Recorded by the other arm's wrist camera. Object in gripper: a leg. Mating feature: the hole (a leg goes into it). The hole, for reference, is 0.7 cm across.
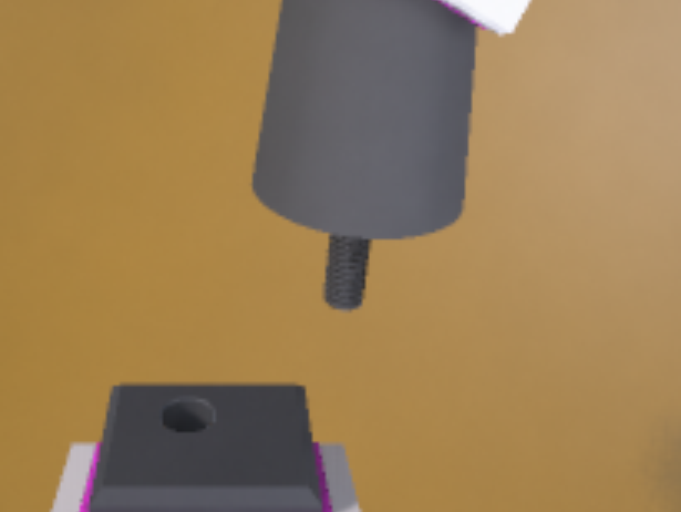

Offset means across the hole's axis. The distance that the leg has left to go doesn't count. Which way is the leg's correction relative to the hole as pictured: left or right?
Left

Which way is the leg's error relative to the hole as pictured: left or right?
Right

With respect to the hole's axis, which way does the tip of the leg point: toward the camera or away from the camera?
away

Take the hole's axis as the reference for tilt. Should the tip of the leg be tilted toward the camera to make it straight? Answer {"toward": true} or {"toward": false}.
{"toward": true}

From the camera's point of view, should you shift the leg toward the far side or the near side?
The near side

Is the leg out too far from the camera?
Yes

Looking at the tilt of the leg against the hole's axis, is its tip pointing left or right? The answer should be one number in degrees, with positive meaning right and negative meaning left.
-3

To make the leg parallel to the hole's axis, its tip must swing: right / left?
right
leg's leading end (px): (342, 300)
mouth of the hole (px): (187, 414)
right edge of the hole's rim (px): (213, 415)
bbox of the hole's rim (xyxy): [161, 398, 213, 430]
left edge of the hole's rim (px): (161, 413)
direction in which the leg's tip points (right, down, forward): [-0.05, 0.92, 0.40]
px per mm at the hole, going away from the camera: 4.7
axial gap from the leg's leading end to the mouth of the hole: 9.4 mm
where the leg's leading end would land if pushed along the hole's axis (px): (339, 355)
